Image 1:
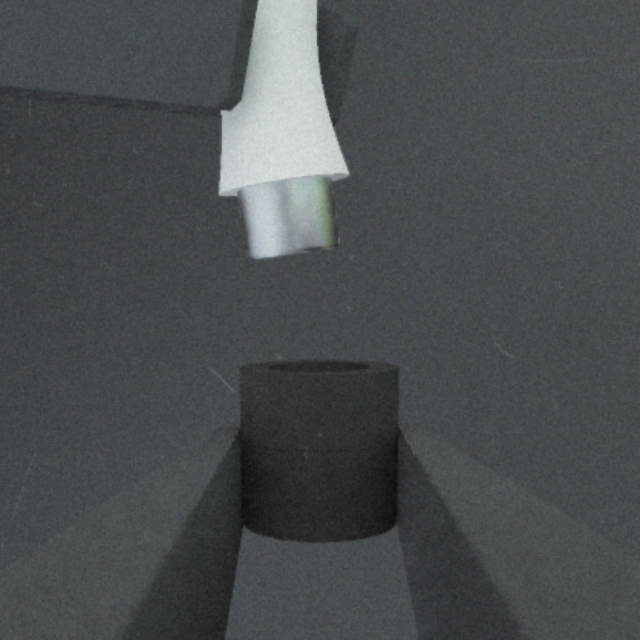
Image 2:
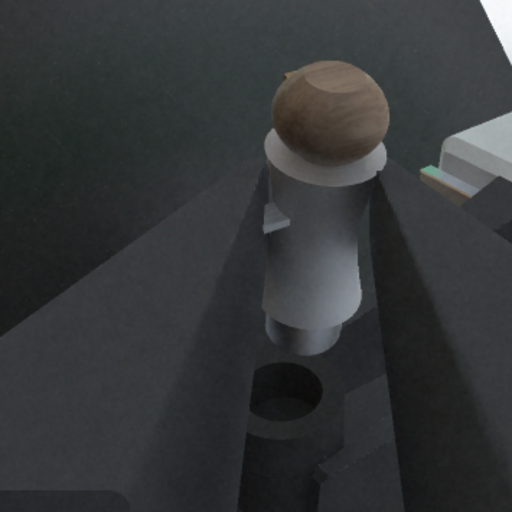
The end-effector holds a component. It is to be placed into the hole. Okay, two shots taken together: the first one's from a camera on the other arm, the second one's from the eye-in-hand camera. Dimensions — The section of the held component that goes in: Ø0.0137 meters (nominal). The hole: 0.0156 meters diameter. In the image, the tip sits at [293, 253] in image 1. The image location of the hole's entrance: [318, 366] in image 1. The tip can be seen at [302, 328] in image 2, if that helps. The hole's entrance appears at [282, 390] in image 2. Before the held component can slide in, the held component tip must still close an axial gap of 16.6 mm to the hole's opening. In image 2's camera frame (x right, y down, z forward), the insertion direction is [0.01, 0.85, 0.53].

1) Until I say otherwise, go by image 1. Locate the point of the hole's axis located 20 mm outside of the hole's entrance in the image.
[318, 230]
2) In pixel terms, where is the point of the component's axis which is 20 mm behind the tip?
[273, 109]
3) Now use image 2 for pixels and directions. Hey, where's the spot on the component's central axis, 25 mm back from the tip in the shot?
[316, 221]
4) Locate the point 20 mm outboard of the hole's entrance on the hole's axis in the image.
[279, 309]
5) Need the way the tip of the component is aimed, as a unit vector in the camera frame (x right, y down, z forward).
[-0.09, 0.79, 0.60]
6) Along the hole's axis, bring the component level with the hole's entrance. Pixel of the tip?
[303, 395]
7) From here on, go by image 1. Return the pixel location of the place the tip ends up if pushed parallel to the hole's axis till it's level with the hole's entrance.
[294, 368]
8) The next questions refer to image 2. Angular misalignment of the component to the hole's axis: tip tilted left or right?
Left
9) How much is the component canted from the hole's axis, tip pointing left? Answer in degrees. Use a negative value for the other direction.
+5.6
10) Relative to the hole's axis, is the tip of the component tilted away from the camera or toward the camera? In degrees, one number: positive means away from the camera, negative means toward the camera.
+5.5
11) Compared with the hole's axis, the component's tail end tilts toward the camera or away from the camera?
Toward
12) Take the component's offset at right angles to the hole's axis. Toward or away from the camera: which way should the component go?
Away from the camera
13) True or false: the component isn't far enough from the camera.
True
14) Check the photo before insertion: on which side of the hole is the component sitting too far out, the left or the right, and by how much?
The right, 4.0 mm
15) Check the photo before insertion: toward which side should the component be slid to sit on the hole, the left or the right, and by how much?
The left, 4.0 mm
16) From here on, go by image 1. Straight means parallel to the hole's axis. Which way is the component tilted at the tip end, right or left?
Right
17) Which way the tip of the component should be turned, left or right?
It should be turned to the left.
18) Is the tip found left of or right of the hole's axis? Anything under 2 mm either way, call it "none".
Left
